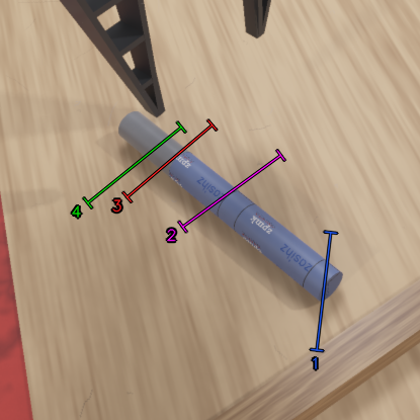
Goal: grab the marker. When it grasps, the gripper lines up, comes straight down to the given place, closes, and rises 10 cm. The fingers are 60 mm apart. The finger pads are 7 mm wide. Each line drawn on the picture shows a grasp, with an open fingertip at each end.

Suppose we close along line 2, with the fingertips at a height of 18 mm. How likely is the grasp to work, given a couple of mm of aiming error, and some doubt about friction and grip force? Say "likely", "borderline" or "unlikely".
unlikely
